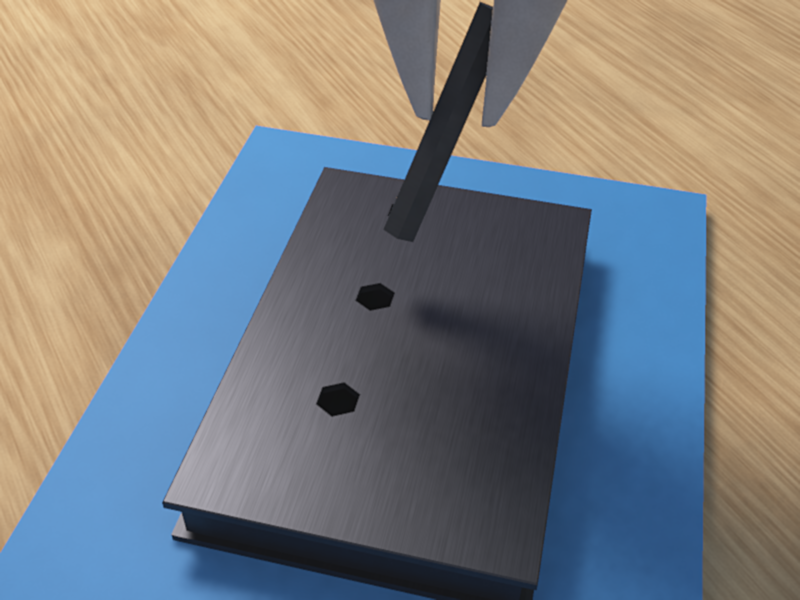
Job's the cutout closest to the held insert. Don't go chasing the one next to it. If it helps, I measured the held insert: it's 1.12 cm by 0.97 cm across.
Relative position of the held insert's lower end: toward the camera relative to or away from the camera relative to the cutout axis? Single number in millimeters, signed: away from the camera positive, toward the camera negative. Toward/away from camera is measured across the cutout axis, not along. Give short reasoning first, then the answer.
Tip at (399, 233), cutout at (375, 296)
Gap along the axis ≈ 21.6 mm
Pushed straight in, it lands at (398, 284)
Its miss has a component of 12.3 px away from the camera
Scale that way ≈ 2.22 px/mm
Offset = 12.3 / 2.22 = 5.5 mm
Final answer: 5.5
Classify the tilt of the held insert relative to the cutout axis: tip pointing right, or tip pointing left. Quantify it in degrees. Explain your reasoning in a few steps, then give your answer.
Tip at (399, 233)
50 mm back along its center line: (466, 78)
If it were straight, that would be at (402, 89)
The difference has a component of 66.7 px right
At about 3.67 px/mm, that's 66.7 / 3.67 = 18.2 mm
Its upper end leans asin(18.2 / 50) = 21° that way, so its tip points left
Final answer: 21° left
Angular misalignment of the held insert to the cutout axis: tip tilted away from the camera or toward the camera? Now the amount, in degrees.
21° toward
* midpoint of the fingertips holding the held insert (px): (456, 118)
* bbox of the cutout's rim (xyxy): [355, 283, 394, 310]
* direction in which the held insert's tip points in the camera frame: [-0.38, 0.85, 0.38]
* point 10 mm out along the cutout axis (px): (375, 273)
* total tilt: 29°
